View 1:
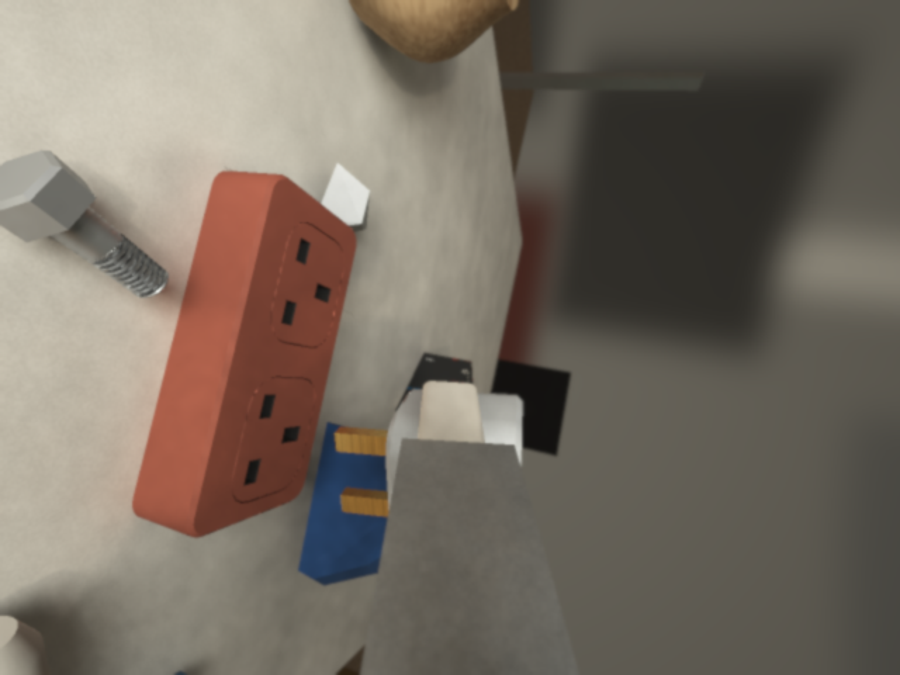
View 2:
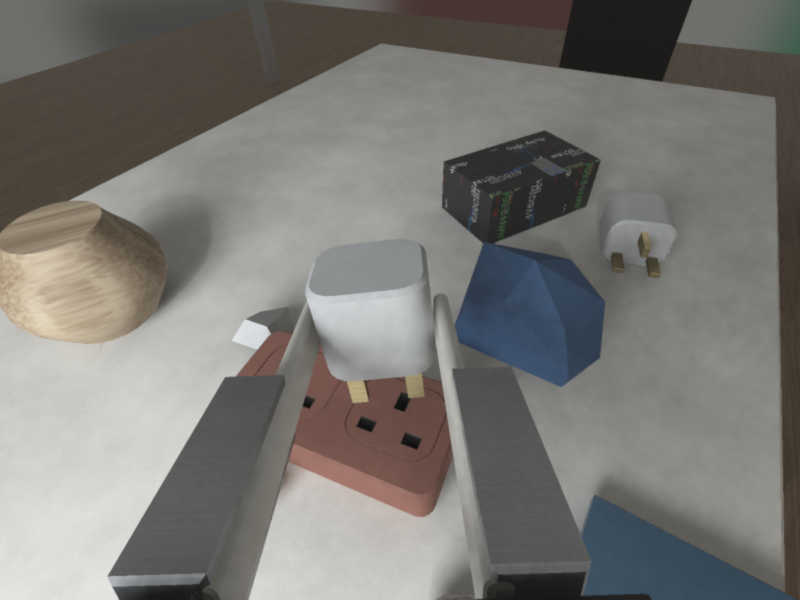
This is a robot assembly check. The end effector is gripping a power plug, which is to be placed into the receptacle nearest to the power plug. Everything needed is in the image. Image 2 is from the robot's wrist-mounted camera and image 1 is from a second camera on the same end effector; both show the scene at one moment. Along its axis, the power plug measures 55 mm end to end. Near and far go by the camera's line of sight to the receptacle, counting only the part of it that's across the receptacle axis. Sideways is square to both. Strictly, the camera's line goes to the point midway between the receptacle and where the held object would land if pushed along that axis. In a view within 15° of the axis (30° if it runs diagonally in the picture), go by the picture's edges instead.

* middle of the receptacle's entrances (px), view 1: x=278, y=436
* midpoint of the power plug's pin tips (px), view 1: x=351, y=453
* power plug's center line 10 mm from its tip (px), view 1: x=380, y=455
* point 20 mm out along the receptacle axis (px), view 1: x=326, y=449
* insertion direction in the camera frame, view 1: [-0.95, -0.17, 0.27]
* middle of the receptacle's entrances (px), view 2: x=396, y=414
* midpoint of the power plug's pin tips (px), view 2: x=389, y=378
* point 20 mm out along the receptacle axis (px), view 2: x=394, y=390
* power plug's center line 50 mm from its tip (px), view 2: x=369, y=278
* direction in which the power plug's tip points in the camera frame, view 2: [0.12, 0.80, 0.59]
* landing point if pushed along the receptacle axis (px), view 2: x=392, y=416
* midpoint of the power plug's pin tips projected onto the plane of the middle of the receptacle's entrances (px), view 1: x=276, y=432

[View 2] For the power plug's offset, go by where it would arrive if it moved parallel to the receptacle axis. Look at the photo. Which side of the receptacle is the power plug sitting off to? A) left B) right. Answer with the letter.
A

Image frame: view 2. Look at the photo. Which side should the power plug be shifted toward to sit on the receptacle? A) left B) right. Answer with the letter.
B

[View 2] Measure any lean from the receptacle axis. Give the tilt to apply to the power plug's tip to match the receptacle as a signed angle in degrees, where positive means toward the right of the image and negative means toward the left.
-4°

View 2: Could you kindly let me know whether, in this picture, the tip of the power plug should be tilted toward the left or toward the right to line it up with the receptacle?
The tip should be tilted toward the left.

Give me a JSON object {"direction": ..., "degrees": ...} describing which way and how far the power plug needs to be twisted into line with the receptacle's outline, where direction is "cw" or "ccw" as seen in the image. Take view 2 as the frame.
{"direction": "cw", "degrees": 24}

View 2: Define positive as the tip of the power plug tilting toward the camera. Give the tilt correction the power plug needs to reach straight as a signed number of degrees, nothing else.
-9

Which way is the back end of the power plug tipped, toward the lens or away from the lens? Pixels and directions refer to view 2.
Away from the lens
